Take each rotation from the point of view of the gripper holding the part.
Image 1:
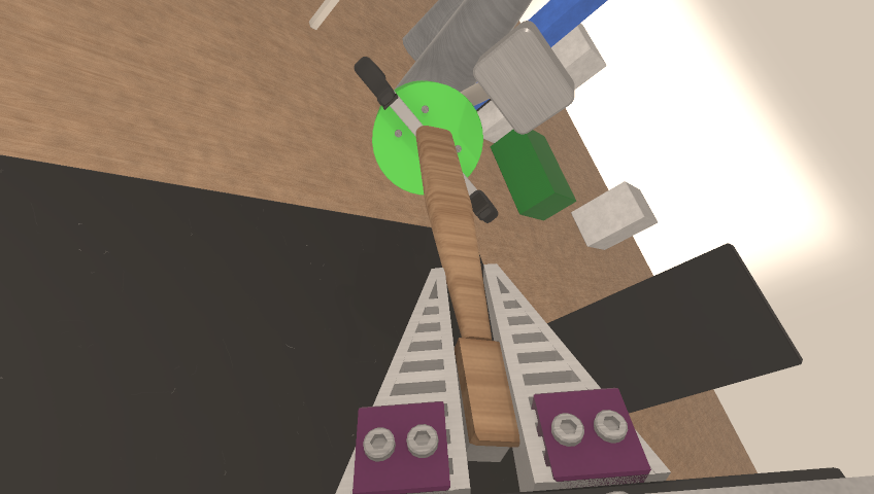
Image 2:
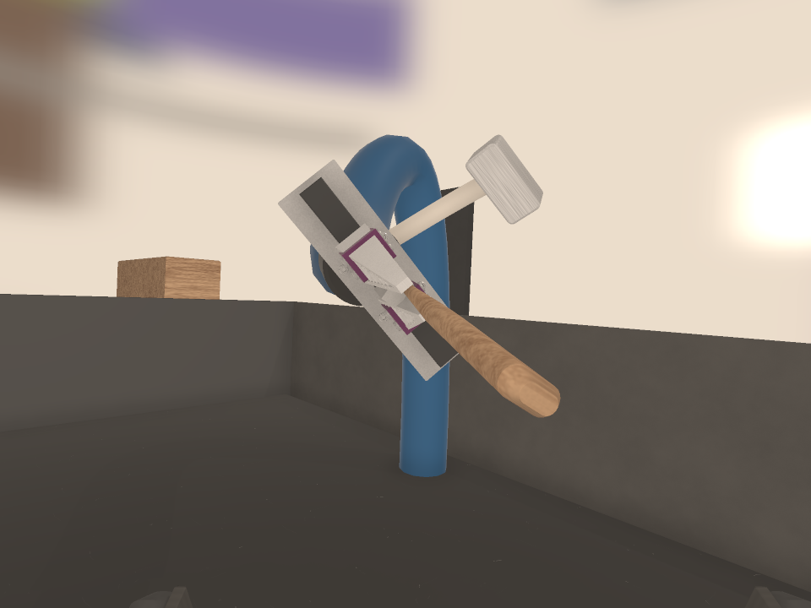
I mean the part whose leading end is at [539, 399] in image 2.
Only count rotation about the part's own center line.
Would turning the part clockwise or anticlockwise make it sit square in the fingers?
anticlockwise
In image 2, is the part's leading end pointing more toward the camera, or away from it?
toward
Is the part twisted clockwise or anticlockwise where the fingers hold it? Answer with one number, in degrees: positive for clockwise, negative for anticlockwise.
17
